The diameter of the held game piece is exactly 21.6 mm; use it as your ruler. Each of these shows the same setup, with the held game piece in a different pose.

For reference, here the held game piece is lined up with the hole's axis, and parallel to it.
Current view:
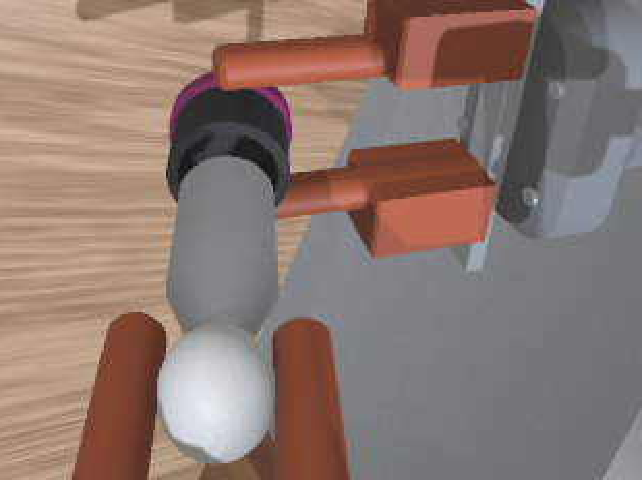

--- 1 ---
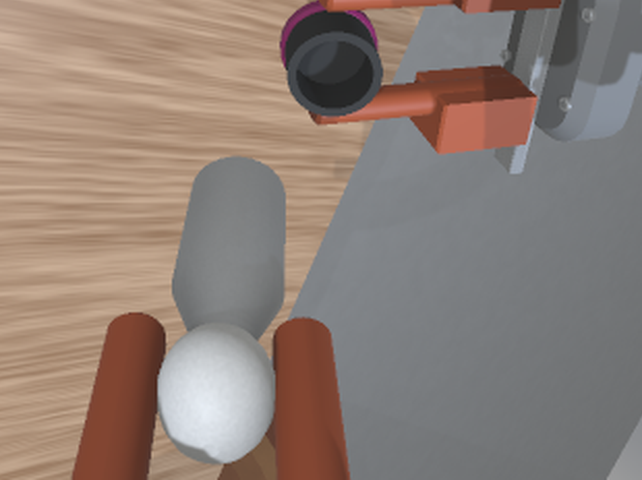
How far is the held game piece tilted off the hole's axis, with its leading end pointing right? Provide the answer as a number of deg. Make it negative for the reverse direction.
+3
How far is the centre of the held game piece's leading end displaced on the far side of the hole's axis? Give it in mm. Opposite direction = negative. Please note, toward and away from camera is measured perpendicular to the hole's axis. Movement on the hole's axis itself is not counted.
-4
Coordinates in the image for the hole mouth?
(334, 75)
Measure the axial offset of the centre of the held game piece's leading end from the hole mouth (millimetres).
58 mm

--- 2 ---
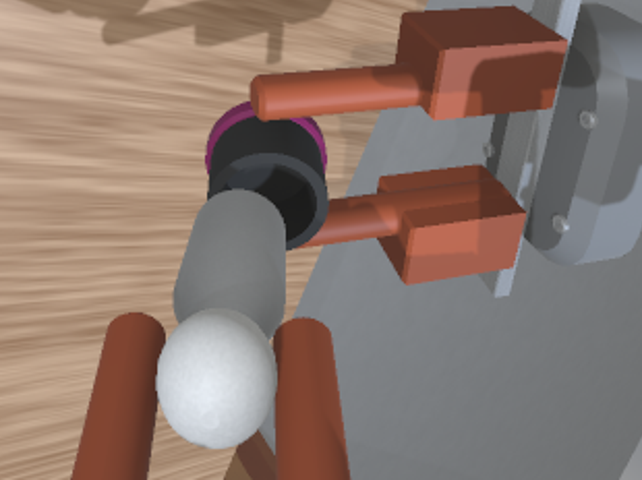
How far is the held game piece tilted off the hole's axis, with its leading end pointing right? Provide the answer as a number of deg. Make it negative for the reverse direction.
+3
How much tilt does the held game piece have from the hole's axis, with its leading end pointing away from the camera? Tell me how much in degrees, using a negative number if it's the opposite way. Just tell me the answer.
+14
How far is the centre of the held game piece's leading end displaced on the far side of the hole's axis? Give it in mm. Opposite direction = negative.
+1
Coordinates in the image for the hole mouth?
(267, 205)
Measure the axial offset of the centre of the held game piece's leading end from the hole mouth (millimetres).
8 mm

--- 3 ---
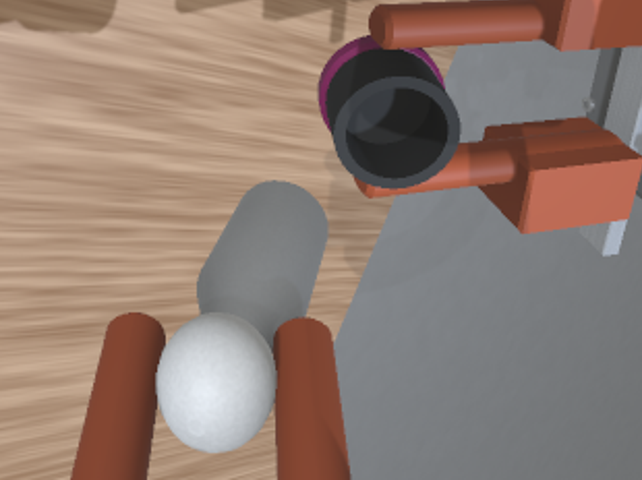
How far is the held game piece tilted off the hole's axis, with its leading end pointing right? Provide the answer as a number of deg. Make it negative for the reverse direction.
+14
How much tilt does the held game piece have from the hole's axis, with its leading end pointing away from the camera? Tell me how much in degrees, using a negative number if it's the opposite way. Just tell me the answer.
+10
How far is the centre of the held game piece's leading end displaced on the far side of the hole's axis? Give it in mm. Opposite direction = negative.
+11
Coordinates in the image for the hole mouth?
(396, 134)
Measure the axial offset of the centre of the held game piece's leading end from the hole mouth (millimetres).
9 mm

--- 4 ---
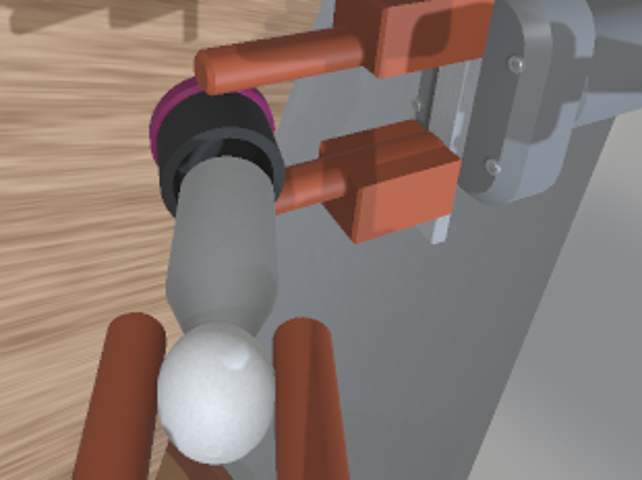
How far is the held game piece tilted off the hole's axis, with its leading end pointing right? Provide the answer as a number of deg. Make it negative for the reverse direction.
+11
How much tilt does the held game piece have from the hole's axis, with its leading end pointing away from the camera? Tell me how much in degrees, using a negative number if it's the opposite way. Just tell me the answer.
+2
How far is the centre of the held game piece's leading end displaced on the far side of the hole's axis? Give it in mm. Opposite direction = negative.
0
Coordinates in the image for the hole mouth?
(223, 181)
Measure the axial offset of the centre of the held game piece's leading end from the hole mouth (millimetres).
4 mm

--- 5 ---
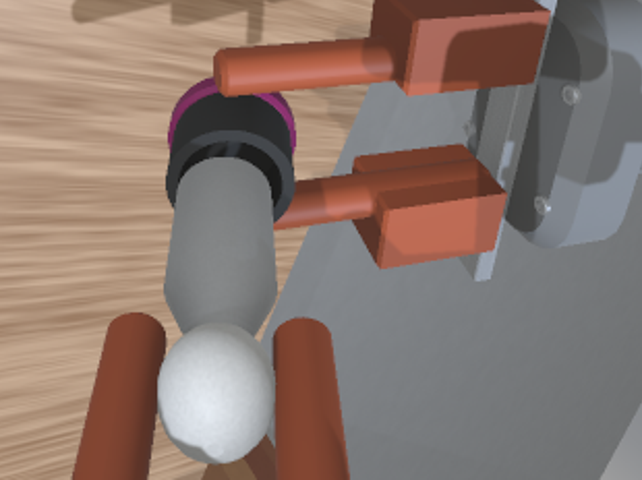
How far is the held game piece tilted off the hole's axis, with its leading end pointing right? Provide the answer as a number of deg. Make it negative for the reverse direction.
0
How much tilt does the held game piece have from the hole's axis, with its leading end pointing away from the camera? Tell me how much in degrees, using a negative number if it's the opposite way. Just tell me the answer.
0
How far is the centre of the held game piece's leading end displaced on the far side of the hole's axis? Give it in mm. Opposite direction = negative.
+2
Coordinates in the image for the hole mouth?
(230, 185)
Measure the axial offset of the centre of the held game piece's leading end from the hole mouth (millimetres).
1 mm

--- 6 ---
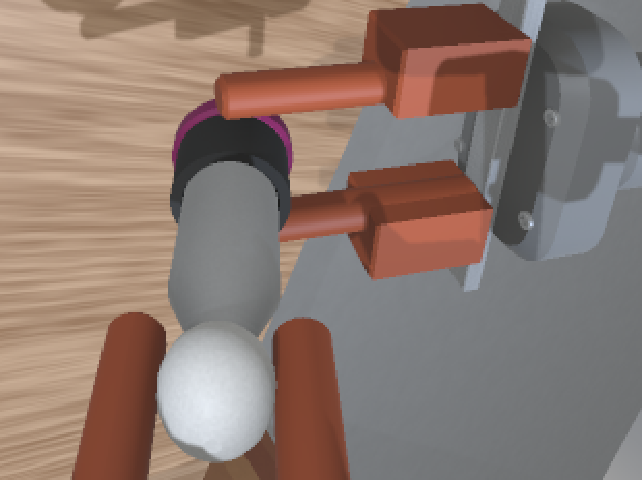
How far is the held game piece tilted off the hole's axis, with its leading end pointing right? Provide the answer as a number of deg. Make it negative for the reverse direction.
+1
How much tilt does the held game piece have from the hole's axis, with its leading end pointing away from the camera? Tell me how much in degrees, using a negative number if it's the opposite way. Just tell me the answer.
+2
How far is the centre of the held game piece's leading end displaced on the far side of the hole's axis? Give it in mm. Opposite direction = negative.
-7
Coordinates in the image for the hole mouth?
(230, 203)
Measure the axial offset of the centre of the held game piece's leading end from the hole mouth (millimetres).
8 mm

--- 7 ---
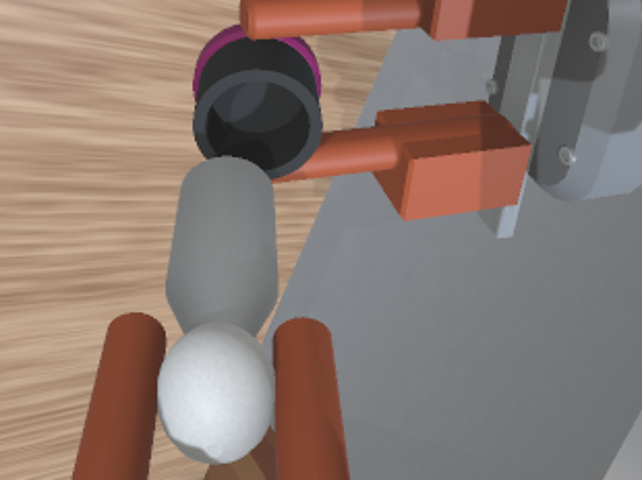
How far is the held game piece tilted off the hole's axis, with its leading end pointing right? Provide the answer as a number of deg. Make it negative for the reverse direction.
0
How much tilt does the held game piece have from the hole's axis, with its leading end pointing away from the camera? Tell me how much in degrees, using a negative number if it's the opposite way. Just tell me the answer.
0
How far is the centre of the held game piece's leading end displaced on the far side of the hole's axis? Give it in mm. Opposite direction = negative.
+15
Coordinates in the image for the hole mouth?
(257, 127)
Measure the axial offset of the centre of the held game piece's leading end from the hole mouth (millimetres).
5 mm
